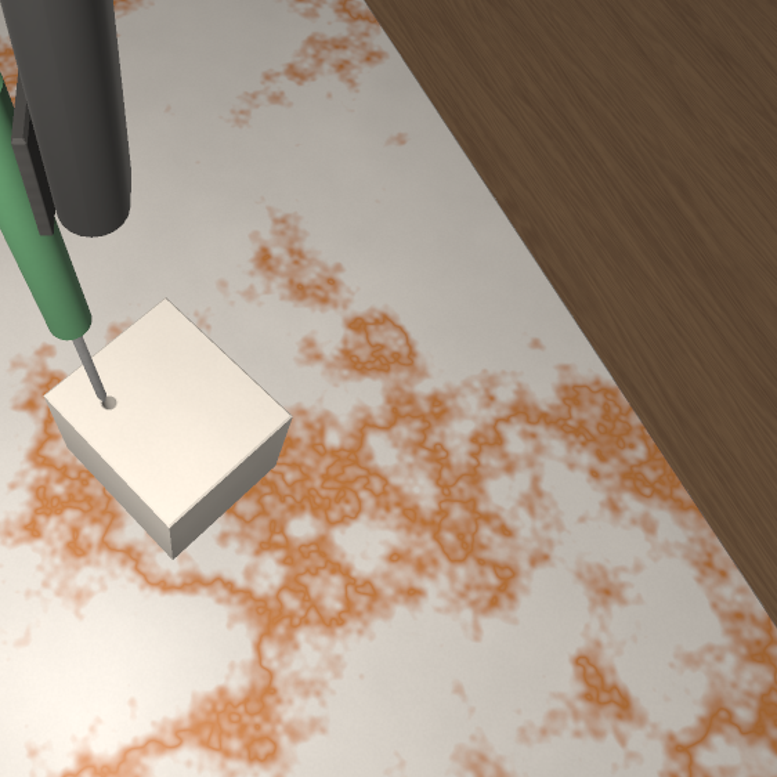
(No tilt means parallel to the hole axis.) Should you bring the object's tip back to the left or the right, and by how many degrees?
The left, 4°
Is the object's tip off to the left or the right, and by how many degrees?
The right, 4°
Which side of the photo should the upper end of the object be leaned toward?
The right.
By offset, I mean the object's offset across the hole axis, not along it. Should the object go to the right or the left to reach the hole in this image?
The right
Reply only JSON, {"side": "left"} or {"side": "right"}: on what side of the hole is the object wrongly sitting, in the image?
{"side": "left"}
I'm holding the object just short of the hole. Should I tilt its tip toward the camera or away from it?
Away from the camera.
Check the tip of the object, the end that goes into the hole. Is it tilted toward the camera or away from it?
Toward the camera
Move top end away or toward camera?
toward
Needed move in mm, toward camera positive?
-4 mm
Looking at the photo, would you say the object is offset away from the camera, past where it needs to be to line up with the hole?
No
